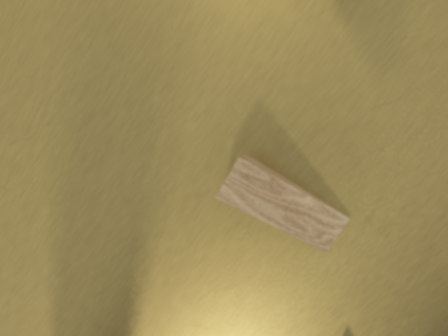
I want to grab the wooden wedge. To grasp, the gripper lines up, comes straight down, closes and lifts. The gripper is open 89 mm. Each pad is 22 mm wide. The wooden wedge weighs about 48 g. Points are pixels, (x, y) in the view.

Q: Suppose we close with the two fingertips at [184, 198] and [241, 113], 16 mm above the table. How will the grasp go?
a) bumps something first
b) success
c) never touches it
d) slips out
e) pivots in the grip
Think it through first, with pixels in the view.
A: Way in: clear.
Between the pads: nothing. They close 9 mm to the side of it.
Answer: c
